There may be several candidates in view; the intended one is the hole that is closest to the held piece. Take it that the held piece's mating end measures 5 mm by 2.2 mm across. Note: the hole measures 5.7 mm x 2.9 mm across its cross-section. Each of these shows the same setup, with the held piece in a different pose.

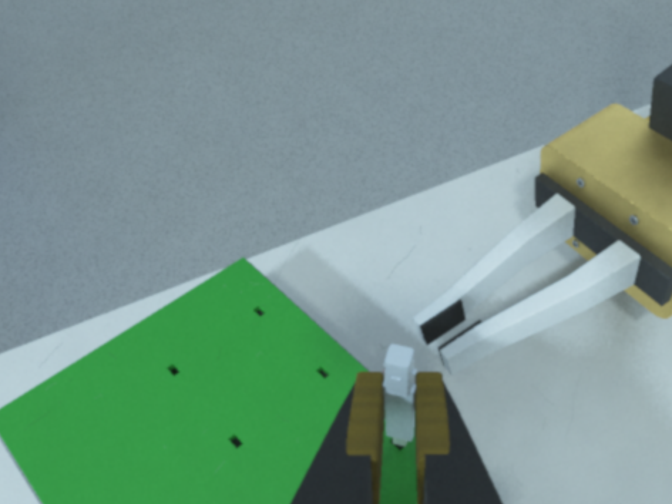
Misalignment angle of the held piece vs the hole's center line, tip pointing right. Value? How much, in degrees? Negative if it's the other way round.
-0.2
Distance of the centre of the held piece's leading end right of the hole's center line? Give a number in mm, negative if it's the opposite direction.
1.0
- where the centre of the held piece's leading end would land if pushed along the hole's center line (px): [400, 444]
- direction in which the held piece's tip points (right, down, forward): [-0.03, 0.55, 0.84]

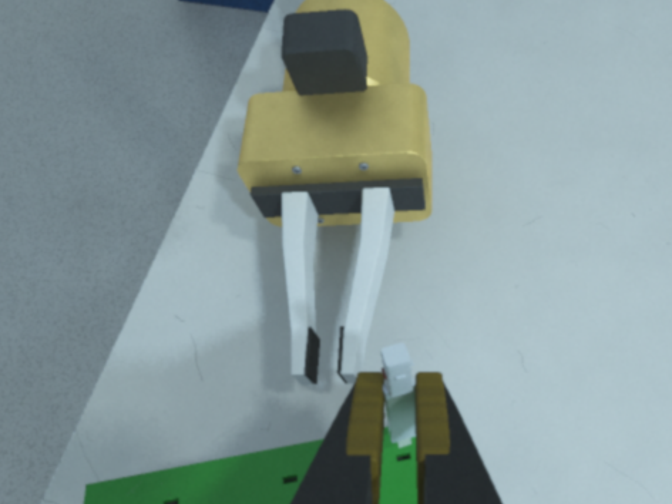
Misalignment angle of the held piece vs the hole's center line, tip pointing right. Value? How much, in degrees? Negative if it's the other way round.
1.2
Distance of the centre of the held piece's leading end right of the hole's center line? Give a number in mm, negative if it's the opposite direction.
0.6
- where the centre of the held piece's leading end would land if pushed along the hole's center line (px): [404, 453]
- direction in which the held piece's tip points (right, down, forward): [0.02, 0.56, 0.83]

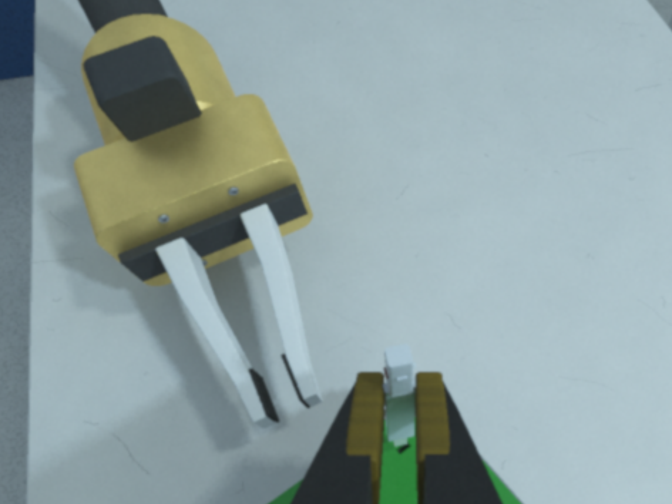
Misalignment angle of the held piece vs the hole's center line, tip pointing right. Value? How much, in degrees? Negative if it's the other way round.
-2.5
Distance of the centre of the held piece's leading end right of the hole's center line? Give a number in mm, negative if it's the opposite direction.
-0.8
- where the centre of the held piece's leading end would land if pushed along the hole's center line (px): [401, 449]
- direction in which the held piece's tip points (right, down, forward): [-0.02, 0.55, 0.83]

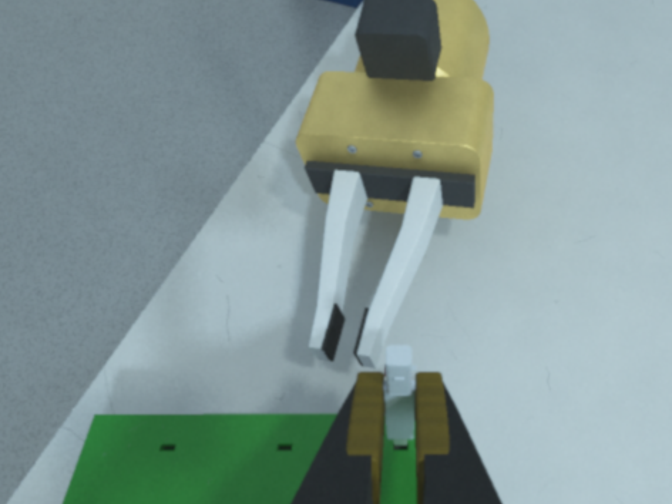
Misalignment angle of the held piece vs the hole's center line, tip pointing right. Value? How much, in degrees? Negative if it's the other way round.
0.0
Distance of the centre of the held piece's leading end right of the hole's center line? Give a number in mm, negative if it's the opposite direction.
0.0
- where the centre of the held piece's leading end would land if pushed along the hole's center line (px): [400, 446]
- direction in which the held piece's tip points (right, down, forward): [-0.02, 0.55, 0.83]

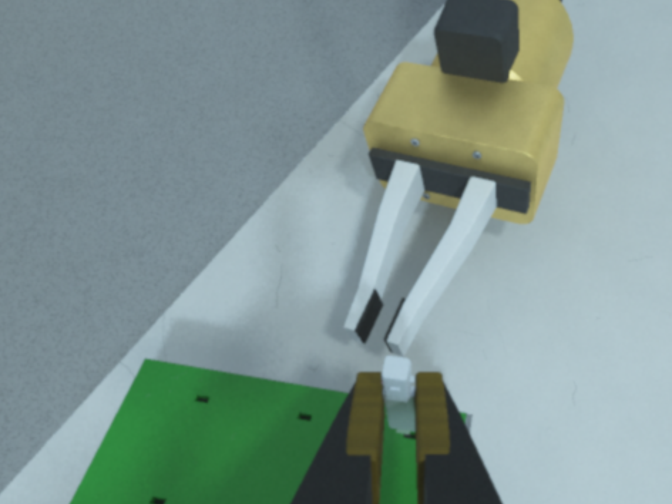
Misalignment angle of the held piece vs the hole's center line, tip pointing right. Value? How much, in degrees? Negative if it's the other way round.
1.3
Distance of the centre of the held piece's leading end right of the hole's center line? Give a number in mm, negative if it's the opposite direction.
-2.8
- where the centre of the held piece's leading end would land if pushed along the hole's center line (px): [403, 441]
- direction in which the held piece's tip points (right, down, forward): [0.01, 0.43, 0.90]

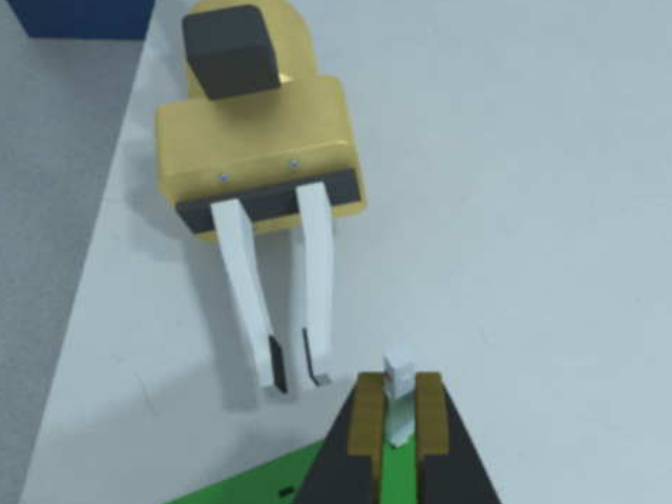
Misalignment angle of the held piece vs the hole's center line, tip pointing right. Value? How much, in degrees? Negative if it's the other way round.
0.0
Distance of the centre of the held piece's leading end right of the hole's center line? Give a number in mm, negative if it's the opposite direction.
1.1
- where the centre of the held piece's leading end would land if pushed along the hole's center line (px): [400, 446]
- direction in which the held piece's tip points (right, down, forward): [-0.02, 0.55, 0.83]

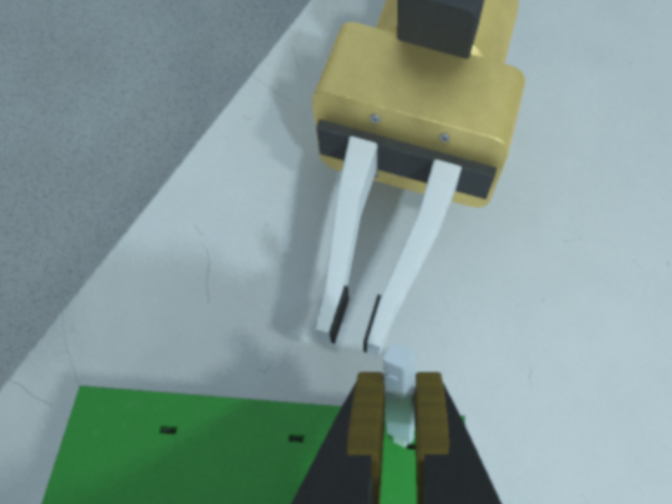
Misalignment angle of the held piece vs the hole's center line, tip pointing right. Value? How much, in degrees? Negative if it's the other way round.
11.7
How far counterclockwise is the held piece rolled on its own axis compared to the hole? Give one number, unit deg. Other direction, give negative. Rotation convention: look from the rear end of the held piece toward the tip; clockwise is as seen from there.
-26.6
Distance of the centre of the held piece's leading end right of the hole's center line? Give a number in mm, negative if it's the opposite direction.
-5.9
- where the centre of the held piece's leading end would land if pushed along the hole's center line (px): [398, 444]
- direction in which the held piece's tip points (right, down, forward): [-0.02, 0.55, 0.83]

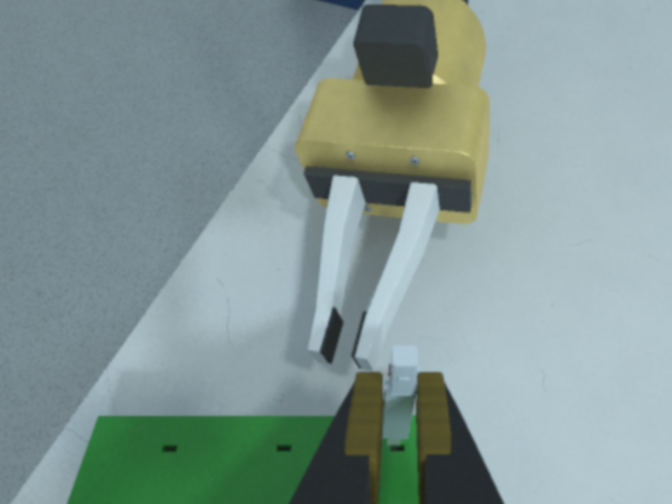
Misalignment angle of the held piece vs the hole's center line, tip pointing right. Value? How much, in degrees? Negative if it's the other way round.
-4.1
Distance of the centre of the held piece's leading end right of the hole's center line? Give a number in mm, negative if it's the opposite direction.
-1.4
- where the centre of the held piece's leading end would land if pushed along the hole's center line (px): [393, 450]
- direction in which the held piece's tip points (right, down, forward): [-0.09, 0.55, 0.83]
